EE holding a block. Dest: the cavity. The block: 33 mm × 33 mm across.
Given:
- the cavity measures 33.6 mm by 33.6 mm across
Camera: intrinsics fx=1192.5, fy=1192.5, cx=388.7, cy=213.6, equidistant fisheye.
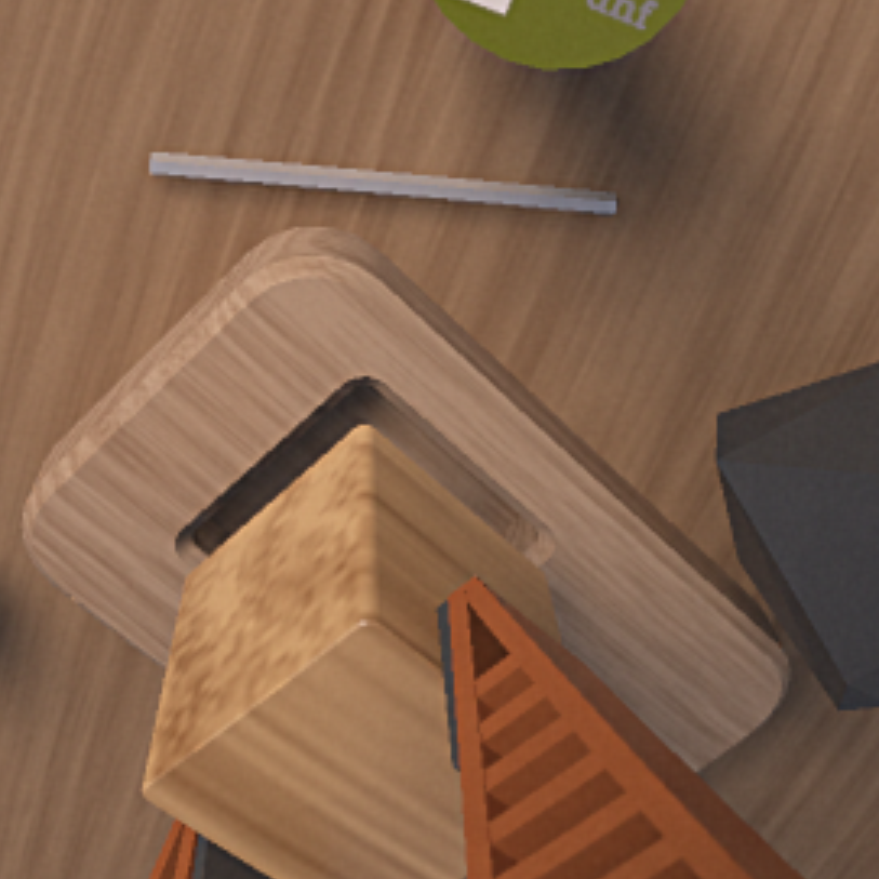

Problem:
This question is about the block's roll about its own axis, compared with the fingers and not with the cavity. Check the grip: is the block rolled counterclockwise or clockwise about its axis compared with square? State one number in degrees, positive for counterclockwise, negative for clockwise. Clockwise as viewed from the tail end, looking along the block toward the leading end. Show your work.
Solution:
Across its leading end, its midline runs from [276, 653] to [462, 502]
Square in the fingers, that would run from [276, 653] to [462, 502]
So it's rolled about 0°
So: 0
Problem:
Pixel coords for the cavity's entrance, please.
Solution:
[365, 548]
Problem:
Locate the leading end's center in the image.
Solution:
[365, 582]
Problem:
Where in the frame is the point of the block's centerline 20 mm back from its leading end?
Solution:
[367, 685]
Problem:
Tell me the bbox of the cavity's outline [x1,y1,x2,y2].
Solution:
[184, 385, 546, 685]
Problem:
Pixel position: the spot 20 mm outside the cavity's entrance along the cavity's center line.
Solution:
[366, 642]
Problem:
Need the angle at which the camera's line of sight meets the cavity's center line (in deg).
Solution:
34
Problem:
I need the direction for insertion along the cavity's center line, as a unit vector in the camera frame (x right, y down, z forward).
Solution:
[-0.03, -0.31, 0.95]
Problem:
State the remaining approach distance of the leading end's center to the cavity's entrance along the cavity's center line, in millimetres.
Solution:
7.8 mm
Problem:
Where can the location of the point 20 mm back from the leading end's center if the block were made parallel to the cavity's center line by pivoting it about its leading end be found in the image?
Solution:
[367, 685]
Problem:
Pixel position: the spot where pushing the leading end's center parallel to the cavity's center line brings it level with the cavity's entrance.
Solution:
[365, 548]
